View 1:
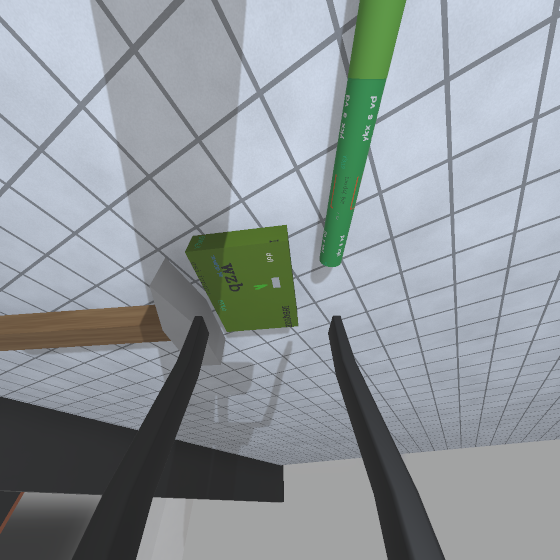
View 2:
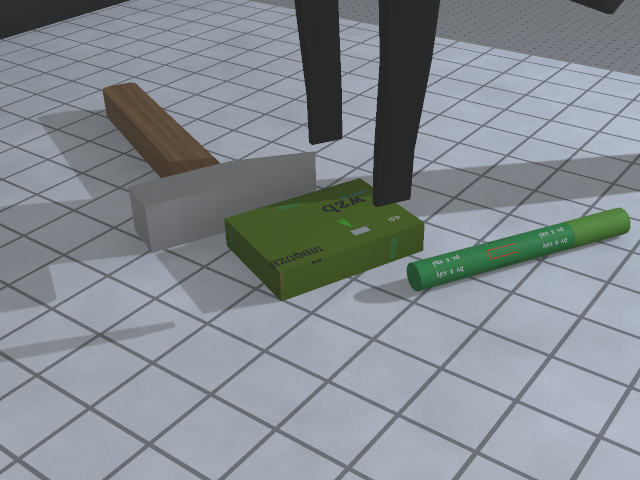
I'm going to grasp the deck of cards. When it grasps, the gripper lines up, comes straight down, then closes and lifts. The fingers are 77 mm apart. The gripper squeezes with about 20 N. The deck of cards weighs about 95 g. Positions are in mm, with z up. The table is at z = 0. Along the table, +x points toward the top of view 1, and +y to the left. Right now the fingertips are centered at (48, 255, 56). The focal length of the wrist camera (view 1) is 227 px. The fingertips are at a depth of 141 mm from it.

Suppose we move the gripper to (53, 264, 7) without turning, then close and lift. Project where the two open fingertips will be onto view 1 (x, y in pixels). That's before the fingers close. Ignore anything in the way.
(207, 268) and (308, 267)

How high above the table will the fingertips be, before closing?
7 mm

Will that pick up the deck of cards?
No

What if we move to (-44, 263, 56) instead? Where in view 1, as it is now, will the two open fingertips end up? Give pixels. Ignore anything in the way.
(220, 384) and (305, 383)

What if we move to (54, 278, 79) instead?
(151, 356) and (296, 355)
